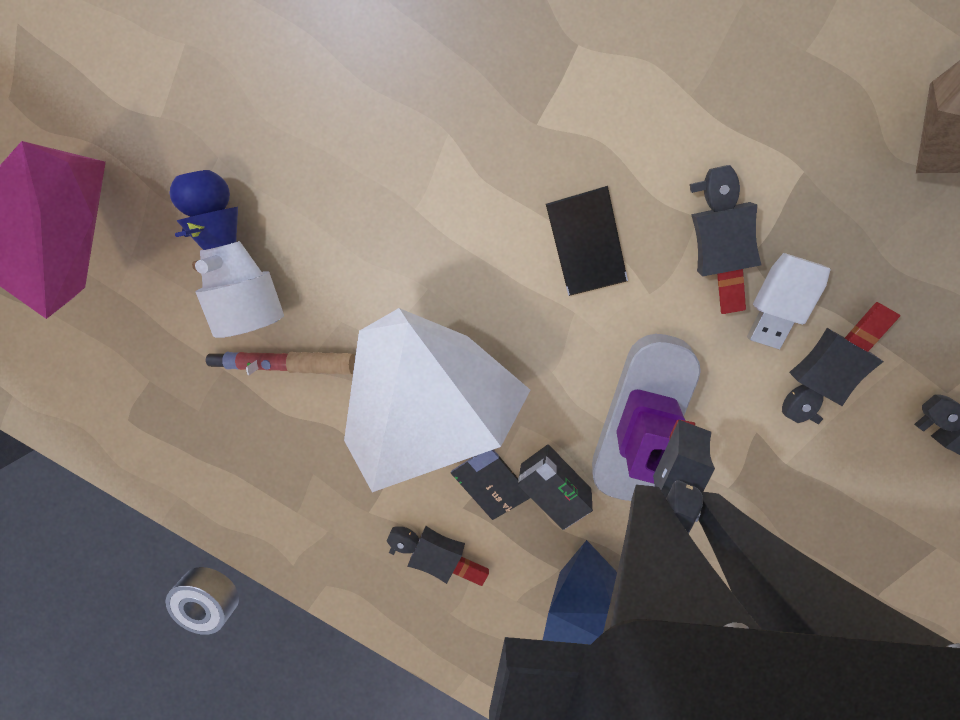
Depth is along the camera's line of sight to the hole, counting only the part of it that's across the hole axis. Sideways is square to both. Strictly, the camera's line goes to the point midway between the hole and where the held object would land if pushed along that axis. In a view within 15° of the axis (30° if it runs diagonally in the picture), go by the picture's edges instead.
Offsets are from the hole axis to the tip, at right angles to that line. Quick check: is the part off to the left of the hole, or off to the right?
It's off to the right.
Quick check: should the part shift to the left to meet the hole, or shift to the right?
It should shift to the left.
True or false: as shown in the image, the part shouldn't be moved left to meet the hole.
False
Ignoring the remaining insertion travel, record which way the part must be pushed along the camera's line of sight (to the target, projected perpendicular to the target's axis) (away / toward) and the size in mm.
Away, 15.7 mm
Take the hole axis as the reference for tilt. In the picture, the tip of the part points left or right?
right
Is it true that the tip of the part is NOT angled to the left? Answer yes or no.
yes
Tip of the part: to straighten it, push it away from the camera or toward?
Toward
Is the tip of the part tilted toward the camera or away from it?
away
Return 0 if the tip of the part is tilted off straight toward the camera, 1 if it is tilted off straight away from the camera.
1
